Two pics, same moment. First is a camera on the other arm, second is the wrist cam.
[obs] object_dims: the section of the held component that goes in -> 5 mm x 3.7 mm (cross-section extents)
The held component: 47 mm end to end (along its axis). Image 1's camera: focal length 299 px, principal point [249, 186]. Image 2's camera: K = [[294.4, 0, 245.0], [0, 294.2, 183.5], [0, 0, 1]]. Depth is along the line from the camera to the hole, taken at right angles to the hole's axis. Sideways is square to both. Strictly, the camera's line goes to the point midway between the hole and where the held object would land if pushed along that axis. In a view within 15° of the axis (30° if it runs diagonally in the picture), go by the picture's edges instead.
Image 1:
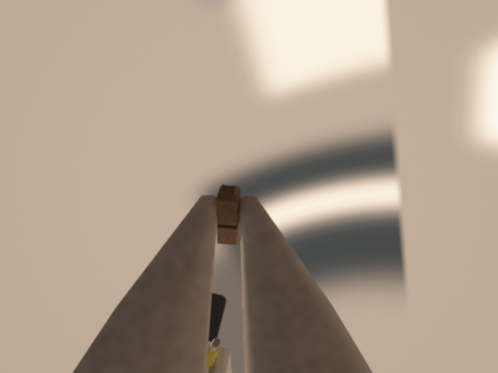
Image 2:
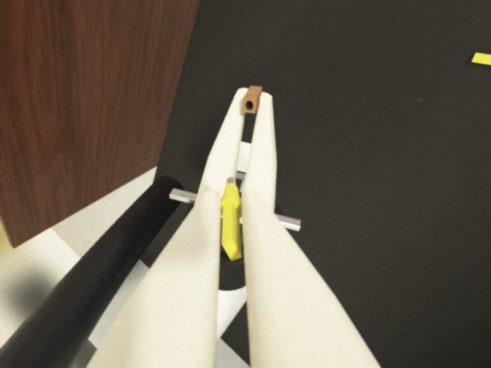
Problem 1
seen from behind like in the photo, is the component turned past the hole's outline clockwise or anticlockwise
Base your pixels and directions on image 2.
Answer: anticlockwise
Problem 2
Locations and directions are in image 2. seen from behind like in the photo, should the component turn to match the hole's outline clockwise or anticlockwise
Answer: clockwise
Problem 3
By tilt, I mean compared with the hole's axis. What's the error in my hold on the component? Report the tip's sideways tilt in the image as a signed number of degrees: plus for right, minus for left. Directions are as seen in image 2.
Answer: -11°
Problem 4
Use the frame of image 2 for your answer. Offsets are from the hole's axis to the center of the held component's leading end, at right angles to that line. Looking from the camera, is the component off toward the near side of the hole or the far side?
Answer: Far side
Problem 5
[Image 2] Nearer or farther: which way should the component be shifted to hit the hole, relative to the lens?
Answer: Nearer
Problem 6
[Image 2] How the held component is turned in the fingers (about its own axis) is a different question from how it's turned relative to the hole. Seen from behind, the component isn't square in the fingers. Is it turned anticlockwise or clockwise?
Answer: anticlockwise
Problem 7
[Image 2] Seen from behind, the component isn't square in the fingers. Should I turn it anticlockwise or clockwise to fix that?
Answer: clockwise
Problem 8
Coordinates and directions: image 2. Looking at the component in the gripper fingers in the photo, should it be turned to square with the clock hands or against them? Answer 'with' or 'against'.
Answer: with
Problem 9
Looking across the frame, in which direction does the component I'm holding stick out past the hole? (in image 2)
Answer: To the right.
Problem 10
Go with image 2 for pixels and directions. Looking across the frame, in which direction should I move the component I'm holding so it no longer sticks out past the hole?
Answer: To the left.
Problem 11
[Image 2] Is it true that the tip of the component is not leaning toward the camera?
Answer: Yes
